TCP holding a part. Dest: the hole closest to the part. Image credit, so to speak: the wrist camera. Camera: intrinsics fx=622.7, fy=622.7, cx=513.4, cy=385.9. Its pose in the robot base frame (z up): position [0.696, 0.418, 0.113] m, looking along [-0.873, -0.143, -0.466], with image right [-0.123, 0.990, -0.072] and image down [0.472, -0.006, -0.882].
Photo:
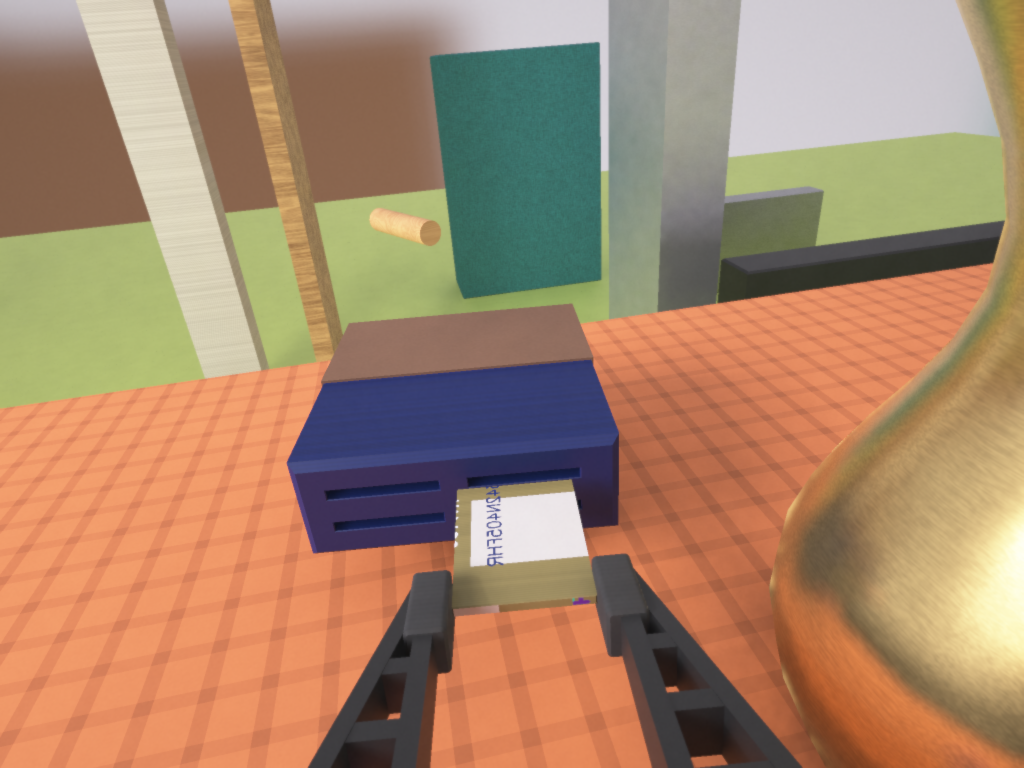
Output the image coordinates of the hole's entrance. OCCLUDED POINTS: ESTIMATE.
[524, 477]
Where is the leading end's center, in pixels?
[514, 488]
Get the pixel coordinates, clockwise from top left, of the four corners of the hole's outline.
[467, 478], [580, 468], [580, 477], [468, 487]
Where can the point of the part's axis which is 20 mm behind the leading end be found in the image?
[520, 555]
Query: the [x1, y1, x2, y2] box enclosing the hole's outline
[467, 468, 580, 487]
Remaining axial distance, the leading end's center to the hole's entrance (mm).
4 mm
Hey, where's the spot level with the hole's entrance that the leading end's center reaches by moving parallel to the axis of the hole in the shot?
[513, 477]
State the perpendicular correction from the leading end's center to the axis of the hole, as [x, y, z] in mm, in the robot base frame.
[-0.4, 2.2, -0.2]
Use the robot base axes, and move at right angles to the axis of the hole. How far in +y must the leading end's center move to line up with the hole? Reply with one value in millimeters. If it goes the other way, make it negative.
2
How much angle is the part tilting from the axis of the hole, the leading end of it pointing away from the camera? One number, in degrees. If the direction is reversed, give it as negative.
0
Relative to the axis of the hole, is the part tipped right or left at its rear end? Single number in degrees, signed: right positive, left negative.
0
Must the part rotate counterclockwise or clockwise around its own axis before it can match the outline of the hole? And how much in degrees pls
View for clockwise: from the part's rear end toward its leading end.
0°
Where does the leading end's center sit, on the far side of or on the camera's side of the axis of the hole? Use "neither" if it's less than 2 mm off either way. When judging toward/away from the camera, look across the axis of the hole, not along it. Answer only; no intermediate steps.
neither
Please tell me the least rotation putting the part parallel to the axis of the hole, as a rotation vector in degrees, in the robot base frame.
[0, 0, 0]
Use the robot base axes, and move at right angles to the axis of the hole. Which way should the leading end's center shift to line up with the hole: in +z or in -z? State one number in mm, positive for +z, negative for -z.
0
